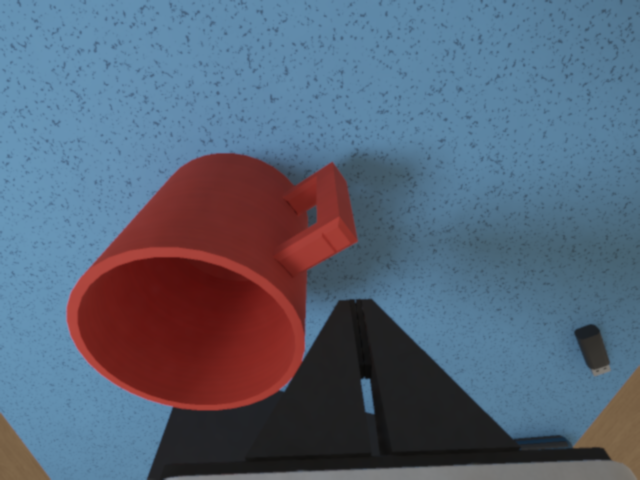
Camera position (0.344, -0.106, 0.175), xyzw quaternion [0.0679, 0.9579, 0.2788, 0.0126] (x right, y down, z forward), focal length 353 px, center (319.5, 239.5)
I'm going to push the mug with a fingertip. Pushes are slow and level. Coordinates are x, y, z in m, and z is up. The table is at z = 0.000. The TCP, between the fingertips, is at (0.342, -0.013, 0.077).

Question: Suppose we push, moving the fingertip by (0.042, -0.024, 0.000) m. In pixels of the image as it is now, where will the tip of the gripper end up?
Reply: (228, 267)

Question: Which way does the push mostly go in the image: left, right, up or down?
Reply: left

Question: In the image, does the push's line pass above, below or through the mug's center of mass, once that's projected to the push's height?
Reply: Above it

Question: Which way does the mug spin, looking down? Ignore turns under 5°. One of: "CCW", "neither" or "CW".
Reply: CCW

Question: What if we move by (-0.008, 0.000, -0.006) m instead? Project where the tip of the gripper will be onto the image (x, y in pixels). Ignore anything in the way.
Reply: (372, 291)

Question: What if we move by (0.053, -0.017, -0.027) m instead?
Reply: (220, 244)

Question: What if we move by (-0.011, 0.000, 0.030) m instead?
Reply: (401, 369)
